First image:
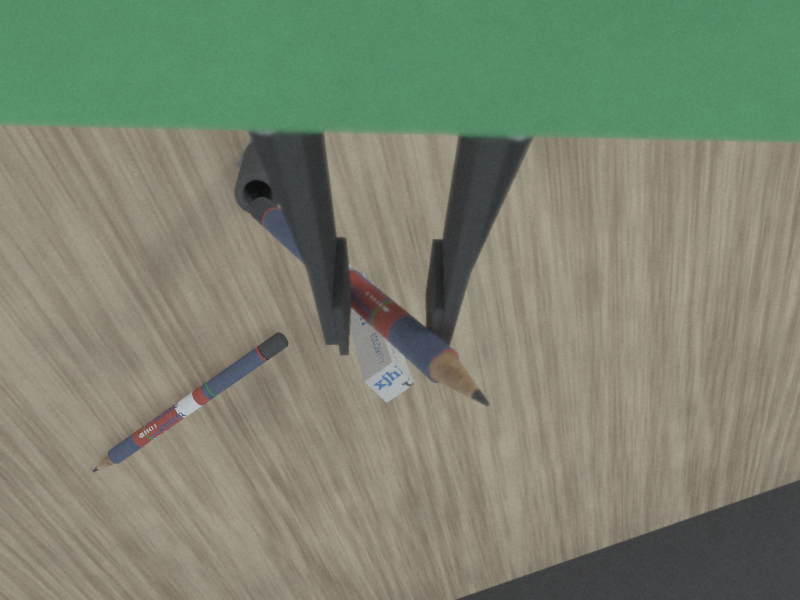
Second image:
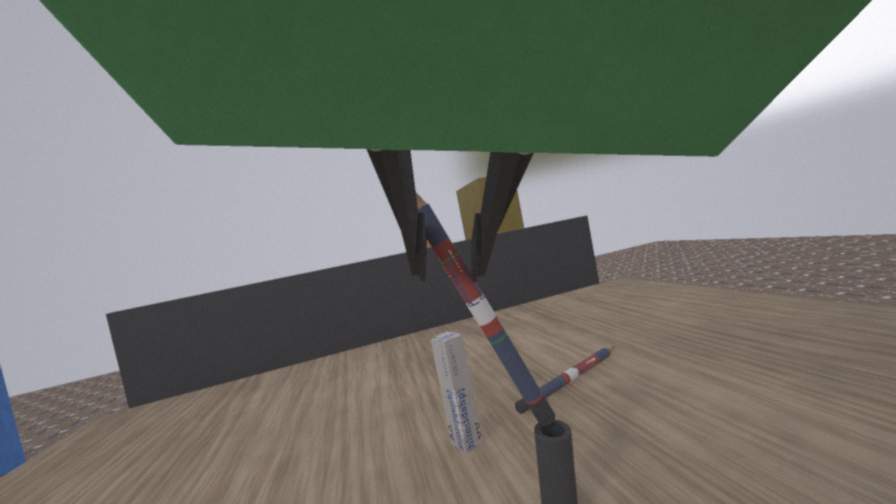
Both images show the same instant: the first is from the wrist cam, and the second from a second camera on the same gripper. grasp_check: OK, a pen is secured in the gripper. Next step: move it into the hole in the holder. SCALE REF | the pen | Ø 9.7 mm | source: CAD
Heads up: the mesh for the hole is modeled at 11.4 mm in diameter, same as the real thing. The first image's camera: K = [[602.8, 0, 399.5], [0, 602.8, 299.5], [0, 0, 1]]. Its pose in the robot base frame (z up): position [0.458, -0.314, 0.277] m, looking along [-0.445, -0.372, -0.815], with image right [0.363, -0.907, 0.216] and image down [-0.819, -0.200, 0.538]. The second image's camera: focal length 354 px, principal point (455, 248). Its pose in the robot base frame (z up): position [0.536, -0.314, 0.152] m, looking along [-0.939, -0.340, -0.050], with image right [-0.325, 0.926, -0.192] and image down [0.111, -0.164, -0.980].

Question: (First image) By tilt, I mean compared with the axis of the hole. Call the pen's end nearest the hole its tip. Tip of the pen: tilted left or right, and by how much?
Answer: Left by 23°

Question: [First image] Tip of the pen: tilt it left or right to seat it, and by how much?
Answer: Right by 23°

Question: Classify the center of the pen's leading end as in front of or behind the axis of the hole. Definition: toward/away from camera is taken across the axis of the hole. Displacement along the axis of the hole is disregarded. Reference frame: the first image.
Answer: Behind

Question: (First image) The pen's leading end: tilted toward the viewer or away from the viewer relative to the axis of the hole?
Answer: Away

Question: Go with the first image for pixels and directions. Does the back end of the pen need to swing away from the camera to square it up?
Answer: Yes

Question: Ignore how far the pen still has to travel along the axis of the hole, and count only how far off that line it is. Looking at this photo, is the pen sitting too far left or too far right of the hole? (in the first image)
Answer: It's sitting too far right.

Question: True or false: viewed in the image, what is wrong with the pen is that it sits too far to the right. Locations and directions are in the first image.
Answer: True
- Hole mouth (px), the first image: (257, 194)
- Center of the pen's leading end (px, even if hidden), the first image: (260, 208)
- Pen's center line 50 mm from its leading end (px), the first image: (314, 254)
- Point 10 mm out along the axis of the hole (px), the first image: (256, 203)
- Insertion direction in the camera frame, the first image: [-0.14, -0.50, 0.85]
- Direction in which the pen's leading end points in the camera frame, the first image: [-0.53, -0.43, 0.73]
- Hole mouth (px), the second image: (552, 429)
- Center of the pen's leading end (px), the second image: (547, 420)
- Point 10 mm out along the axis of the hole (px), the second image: (550, 410)
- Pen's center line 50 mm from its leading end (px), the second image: (498, 339)
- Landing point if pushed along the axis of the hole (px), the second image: (548, 423)
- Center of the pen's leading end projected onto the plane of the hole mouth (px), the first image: (260, 206)
